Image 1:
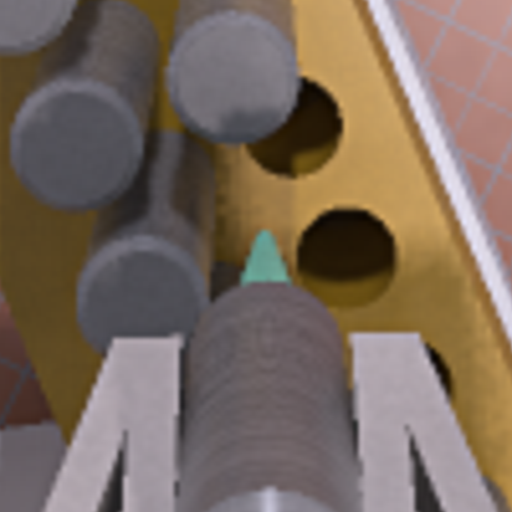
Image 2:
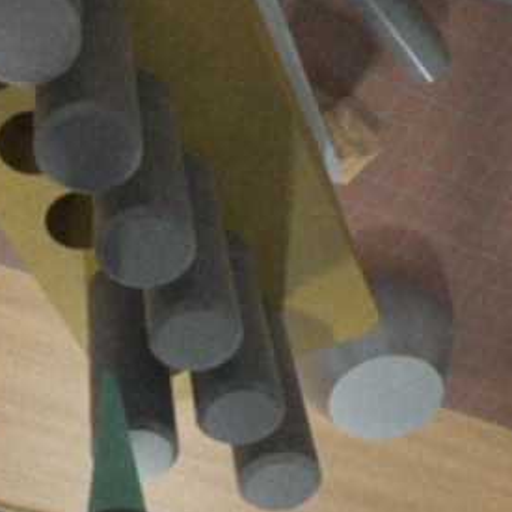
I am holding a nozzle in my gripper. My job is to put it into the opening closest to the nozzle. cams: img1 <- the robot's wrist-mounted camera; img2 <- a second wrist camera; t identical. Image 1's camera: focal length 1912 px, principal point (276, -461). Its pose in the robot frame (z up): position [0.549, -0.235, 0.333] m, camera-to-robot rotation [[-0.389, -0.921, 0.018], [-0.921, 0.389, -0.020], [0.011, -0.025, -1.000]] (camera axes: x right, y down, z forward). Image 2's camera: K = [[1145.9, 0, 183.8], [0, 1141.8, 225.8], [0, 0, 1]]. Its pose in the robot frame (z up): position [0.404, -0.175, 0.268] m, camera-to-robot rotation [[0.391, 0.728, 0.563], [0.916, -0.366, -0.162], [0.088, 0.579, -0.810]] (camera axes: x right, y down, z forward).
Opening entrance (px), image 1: (291, 126)
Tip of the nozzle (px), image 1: (264, 238)
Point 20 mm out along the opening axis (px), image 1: (295, 185)
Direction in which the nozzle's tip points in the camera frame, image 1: [-0.01, 0.02, 1.00]
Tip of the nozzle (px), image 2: (109, 375)
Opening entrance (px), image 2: (81, 220)
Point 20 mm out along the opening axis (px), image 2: (83, 305)
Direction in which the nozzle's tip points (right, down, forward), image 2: [-0.09, -0.58, 0.81]
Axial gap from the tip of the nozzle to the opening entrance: 34.4 mm
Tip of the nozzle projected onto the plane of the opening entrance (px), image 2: (101, 218)
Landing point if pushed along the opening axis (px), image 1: (263, 128)
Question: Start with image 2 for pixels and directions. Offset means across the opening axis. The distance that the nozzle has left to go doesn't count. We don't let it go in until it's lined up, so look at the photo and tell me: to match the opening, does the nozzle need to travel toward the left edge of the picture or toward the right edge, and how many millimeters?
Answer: Toward the left edge, 3.1 mm
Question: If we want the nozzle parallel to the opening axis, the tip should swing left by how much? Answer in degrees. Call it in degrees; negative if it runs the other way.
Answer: 0
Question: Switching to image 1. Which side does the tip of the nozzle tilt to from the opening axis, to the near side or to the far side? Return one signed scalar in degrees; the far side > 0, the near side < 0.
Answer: 0
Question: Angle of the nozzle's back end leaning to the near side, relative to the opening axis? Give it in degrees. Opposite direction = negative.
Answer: 0
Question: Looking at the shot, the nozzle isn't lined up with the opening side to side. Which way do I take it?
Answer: Right
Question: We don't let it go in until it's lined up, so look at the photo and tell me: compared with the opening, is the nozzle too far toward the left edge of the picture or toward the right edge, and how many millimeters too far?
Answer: Toward the left edge, 3.1 mm
